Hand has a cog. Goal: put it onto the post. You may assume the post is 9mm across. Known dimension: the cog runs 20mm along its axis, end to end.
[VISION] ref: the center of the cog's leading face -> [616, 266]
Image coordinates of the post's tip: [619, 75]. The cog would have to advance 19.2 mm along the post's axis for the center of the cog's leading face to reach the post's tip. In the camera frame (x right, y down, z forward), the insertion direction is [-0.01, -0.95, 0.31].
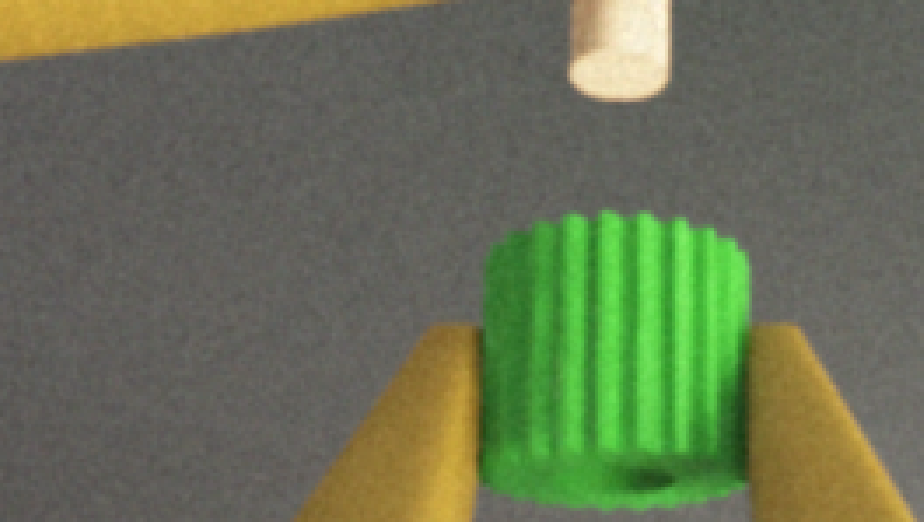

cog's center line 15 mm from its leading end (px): [614, 429]
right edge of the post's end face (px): [667, 76]
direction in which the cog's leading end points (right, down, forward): [-0.01, -0.95, 0.31]
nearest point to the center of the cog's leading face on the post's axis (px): [616, 266]
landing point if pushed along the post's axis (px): [619, 75]
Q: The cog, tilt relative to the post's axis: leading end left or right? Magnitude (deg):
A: 0°
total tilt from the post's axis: 0°
